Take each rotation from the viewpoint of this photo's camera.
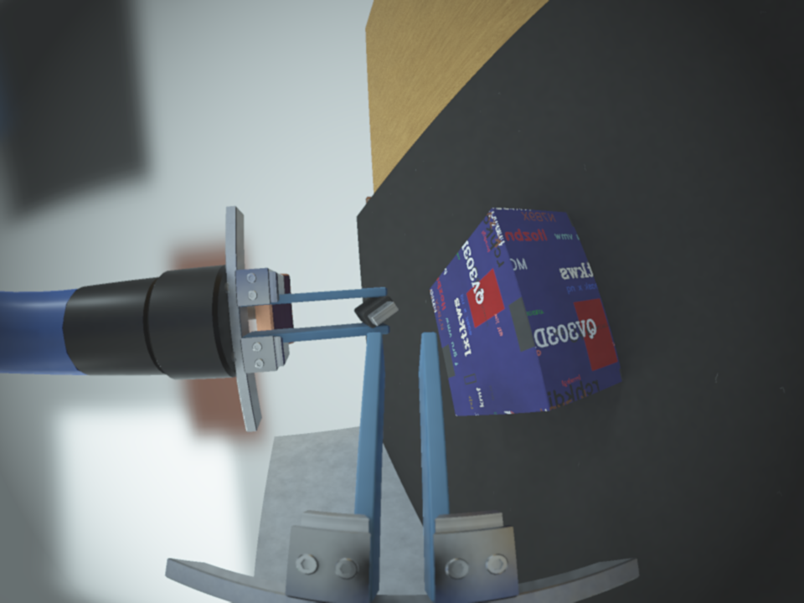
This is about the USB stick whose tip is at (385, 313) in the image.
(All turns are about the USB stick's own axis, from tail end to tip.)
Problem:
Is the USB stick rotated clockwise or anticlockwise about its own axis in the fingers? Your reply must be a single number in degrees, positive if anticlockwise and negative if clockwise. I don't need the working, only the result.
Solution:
31
